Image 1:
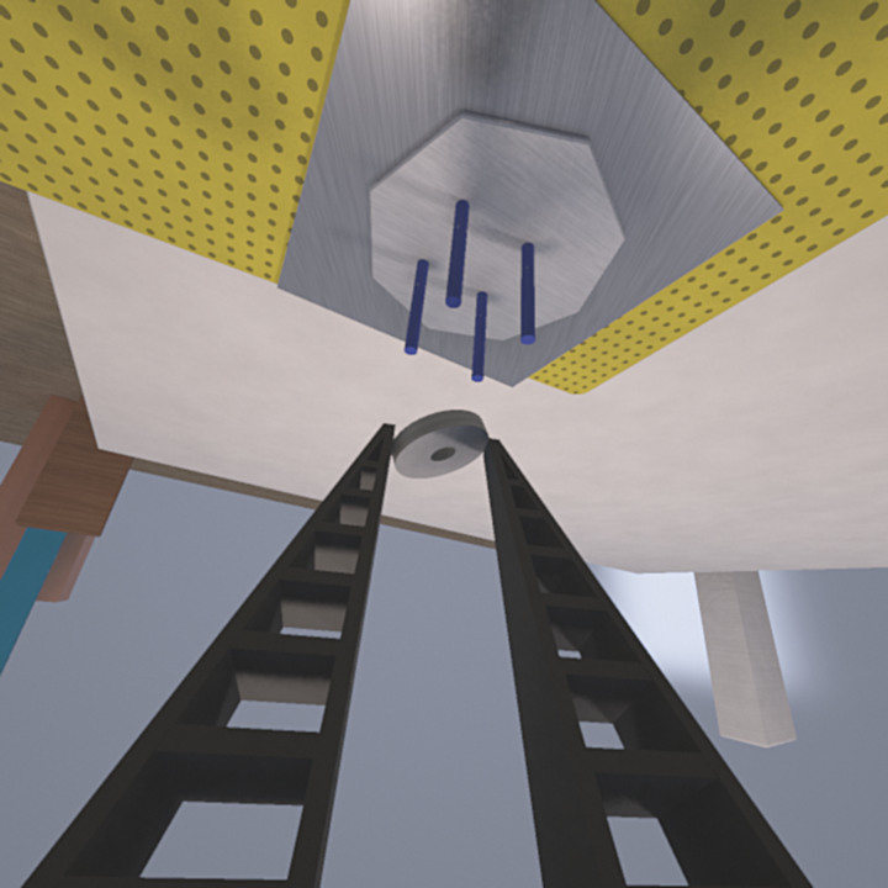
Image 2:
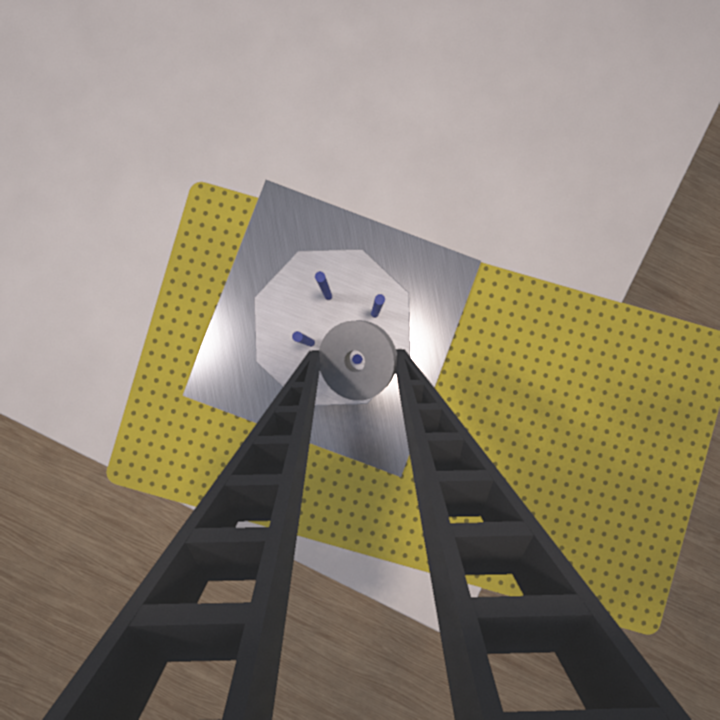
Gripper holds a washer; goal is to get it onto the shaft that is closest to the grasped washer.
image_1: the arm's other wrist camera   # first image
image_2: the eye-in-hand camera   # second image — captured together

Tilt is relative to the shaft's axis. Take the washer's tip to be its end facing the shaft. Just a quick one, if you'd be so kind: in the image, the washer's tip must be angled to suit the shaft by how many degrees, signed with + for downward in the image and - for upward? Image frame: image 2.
+9°

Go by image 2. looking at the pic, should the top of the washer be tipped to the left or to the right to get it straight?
right

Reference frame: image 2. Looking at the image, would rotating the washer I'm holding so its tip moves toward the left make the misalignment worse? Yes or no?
No

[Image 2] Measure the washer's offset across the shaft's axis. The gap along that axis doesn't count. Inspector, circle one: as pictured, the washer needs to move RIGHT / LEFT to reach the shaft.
Left
